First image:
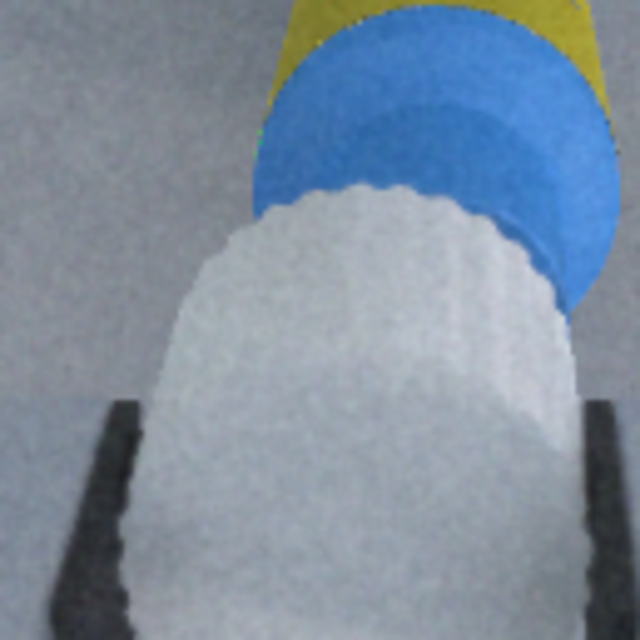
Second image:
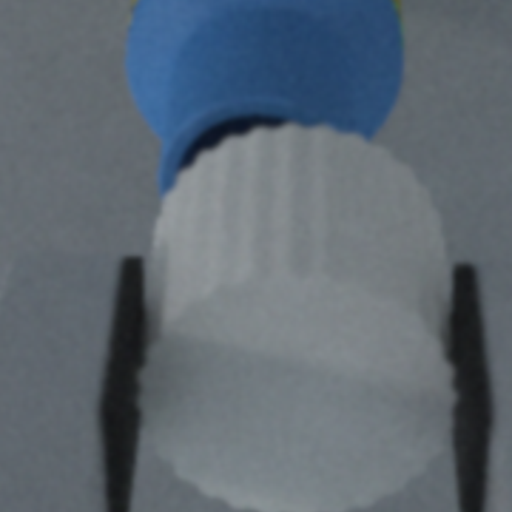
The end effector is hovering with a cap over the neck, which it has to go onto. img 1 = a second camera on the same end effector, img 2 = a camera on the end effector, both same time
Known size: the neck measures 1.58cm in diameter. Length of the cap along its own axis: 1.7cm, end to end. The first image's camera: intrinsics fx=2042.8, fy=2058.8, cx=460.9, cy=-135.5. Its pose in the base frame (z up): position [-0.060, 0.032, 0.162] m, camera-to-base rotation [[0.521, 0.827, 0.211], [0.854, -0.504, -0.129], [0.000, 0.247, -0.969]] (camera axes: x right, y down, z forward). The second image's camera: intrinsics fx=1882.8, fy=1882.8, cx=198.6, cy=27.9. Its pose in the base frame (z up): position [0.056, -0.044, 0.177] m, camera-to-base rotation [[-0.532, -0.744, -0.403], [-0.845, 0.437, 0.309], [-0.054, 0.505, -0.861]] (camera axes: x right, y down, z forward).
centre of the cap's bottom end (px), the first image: (371,372)
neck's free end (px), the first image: (432,324)
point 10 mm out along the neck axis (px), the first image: (430,413)
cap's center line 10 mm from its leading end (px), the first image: (363,472)
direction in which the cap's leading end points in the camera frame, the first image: [0.00, -0.25, 0.97]
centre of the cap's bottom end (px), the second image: (298,243)
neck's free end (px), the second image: (258,183)
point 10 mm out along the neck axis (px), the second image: (254,262)
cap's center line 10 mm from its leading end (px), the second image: (297,329)
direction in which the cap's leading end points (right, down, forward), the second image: [0.05, -0.51, 0.86]
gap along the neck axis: 0.7 cm
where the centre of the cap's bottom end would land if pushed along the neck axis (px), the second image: (299,191)
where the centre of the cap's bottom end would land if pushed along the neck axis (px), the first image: (376,313)
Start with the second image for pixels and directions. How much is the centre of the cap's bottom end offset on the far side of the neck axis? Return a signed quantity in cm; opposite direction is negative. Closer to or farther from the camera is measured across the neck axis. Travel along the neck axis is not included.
+0.1
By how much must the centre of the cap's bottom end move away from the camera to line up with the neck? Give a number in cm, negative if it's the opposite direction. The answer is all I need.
-0.1
